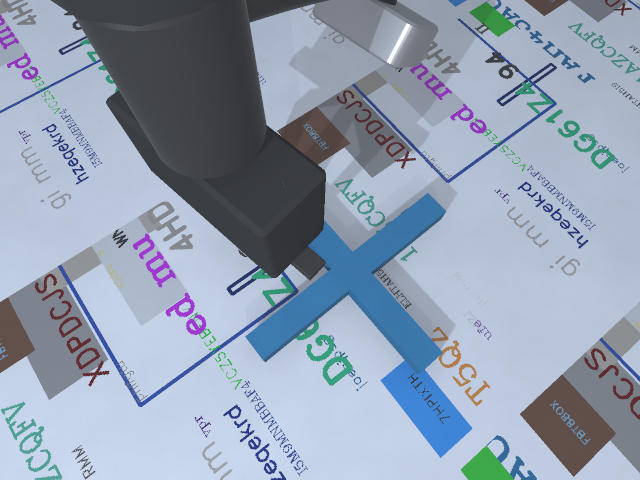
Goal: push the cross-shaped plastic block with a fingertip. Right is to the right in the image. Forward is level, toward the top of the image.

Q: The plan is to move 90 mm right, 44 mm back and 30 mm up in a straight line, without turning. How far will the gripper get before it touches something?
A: All the way
